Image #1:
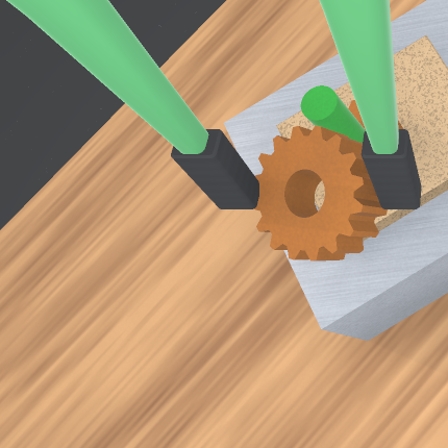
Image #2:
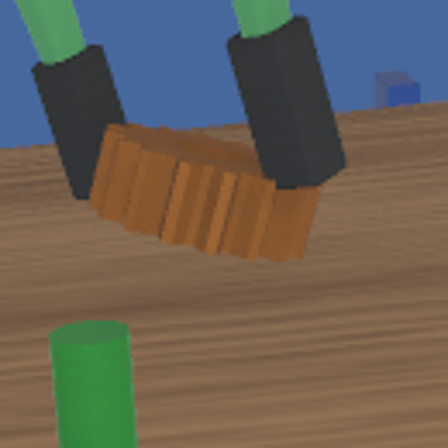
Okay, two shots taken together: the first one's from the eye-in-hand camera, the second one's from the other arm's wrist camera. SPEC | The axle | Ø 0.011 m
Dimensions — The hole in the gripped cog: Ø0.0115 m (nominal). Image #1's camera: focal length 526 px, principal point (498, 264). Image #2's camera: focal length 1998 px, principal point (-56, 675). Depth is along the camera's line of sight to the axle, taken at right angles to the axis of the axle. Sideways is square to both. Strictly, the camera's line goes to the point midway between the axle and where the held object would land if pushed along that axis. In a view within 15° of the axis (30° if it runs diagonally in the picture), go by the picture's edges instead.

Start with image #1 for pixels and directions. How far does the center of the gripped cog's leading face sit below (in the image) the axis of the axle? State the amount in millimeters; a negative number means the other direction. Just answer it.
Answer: 15.7
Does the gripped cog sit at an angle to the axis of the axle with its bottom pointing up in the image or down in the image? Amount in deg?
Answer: Up, 18 degrees
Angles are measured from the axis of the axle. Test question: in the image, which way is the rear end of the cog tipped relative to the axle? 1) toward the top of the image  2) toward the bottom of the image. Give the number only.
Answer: 2
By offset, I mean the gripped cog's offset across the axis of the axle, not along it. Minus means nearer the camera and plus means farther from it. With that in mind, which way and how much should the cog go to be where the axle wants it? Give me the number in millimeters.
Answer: +28.7 mm
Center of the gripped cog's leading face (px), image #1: (333, 197)
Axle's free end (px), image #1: (318, 102)
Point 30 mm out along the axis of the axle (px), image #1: (257, 33)
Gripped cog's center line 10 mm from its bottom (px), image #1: (308, 194)
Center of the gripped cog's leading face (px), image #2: (195, 229)
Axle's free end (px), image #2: (89, 332)
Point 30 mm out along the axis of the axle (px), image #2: (71, 107)
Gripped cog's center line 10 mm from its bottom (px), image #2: (212, 161)
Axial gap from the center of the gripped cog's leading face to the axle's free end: 5.5 mm
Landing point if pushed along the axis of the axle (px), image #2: (197, 265)
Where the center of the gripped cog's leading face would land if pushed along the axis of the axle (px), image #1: (342, 205)
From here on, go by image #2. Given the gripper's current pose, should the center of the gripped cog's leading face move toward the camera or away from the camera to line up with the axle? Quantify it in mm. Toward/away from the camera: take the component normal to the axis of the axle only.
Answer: Toward, 28.7 mm
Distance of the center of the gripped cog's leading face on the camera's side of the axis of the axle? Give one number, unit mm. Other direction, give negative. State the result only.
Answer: -28.7
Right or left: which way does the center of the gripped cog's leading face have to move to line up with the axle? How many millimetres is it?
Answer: Left, 15.8 mm
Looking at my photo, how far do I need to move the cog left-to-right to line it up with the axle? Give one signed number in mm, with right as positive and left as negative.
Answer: -15.8 mm
